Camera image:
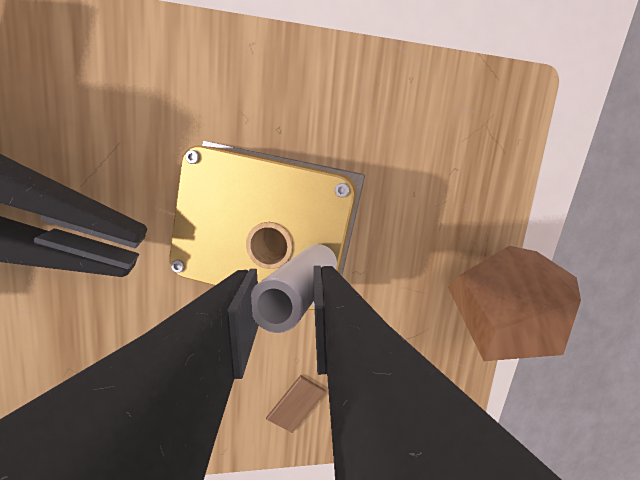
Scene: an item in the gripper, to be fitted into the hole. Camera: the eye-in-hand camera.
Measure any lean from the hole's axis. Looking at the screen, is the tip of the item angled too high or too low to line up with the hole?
Too low
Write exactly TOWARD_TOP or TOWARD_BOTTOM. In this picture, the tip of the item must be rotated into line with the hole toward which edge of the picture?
TOWARD_TOP
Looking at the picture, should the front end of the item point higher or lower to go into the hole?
higher
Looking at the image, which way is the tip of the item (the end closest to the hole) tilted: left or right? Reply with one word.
right
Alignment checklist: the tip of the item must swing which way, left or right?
left
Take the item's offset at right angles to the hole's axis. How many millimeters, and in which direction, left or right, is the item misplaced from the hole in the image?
22 mm, right
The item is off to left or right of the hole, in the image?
Right
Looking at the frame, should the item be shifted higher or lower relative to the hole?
Higher
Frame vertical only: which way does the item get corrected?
Toward the top
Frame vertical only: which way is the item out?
Toward the bottom
